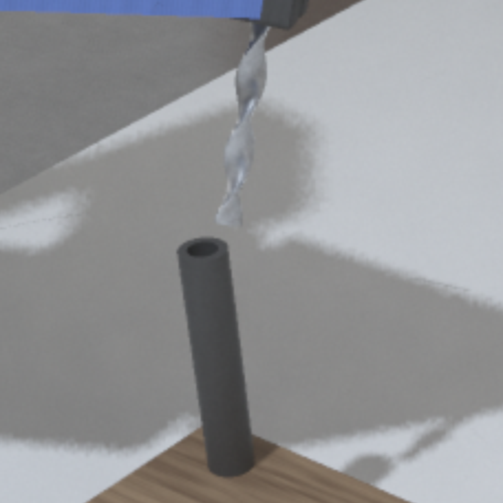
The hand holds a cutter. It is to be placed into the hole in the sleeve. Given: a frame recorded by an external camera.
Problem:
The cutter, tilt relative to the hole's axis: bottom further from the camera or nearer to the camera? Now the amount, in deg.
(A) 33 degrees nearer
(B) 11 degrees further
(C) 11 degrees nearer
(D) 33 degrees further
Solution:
C
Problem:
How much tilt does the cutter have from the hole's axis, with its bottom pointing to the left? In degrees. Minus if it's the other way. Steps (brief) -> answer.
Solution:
Bottom at (228, 224)
30 mm back along its center line: (258, 32)
If it were straight, that would be at (205, 41)
The difference has a component of 54.3 px to the right
At about 6.72 px/mm, that's 54.3 / 6.72 = 8.1 mm
Its upper end leans asin(8.1 / 30) = 16° that way, so its bottom points to the left
=> +16
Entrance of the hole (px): (202, 249)
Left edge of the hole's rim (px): (186, 251)
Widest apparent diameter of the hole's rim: 32 px
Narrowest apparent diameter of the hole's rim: 15 px
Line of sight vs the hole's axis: 63 degrees
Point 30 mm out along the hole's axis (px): (178, 70)
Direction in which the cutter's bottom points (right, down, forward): [-0.19, 0.91, 0.37]
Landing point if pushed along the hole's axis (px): (230, 247)
